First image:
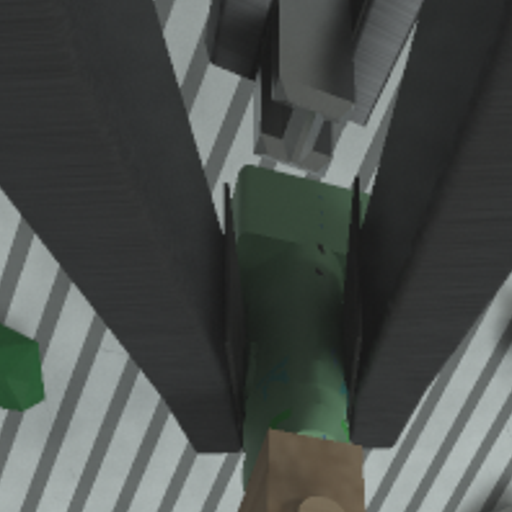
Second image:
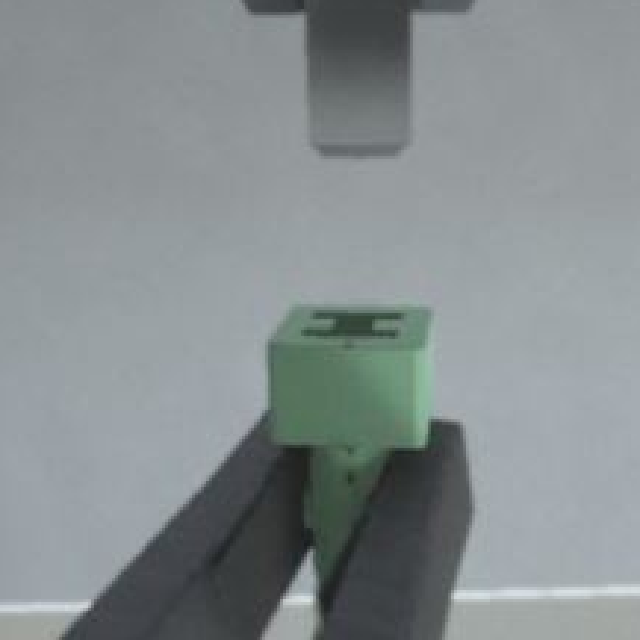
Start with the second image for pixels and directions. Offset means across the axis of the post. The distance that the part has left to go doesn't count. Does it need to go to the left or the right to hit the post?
right

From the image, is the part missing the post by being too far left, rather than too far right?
Yes

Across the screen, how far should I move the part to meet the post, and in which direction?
1 mm to the right

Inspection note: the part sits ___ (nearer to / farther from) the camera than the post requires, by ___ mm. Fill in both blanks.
Farther from, 1 mm

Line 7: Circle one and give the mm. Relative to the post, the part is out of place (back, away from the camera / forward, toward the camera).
Back, away from the camera, 1 mm
